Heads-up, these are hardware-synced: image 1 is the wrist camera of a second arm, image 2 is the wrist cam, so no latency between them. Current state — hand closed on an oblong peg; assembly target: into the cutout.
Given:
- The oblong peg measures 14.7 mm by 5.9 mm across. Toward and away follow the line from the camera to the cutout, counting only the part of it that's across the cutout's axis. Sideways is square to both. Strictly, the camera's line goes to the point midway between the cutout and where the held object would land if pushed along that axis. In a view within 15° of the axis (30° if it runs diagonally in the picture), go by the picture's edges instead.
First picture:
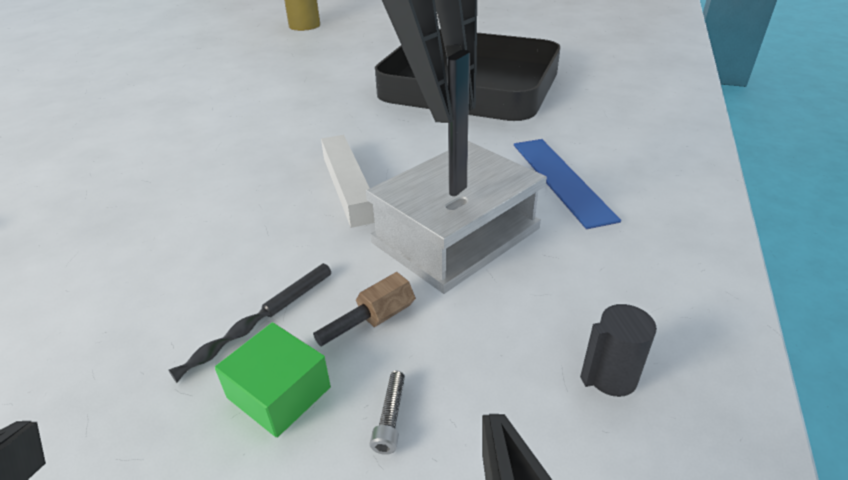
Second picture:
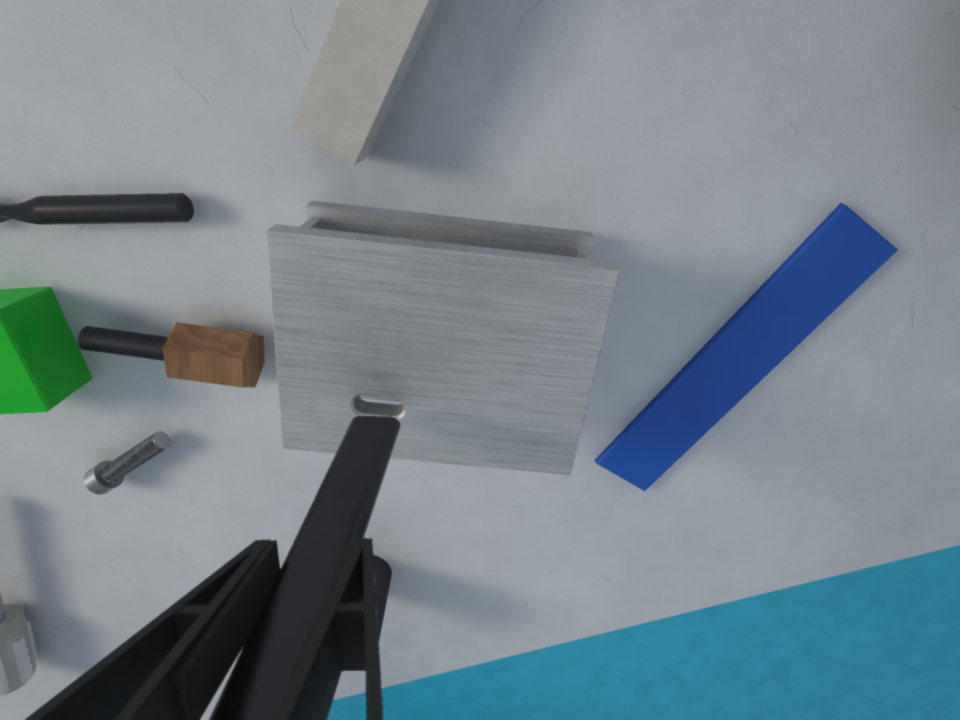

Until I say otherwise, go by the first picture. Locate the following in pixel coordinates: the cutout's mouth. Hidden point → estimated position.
(456, 203)

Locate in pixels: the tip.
(458, 189)

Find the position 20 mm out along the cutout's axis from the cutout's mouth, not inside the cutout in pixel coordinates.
(457, 175)

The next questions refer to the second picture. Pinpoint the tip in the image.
(375, 424)

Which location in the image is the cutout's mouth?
(378, 407)

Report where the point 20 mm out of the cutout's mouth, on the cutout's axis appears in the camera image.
(365, 446)

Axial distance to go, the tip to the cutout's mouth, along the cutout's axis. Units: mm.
9 mm

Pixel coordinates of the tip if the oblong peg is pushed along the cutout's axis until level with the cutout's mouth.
(381, 407)

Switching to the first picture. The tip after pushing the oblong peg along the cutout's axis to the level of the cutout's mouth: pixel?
(457, 202)

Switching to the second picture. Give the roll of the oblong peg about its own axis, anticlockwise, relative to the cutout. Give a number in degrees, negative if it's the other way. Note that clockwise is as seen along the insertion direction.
8

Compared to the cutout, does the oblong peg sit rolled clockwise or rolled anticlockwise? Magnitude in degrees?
Anticlockwise, 8°

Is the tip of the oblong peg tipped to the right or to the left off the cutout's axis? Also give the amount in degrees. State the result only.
Right, 2°

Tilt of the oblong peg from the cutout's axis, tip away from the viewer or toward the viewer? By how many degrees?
Toward, 2°

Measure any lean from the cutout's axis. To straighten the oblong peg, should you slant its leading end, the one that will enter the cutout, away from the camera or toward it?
away

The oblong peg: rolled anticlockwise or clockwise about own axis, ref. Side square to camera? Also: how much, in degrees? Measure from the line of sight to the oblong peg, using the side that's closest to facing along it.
Anticlockwise, 24°
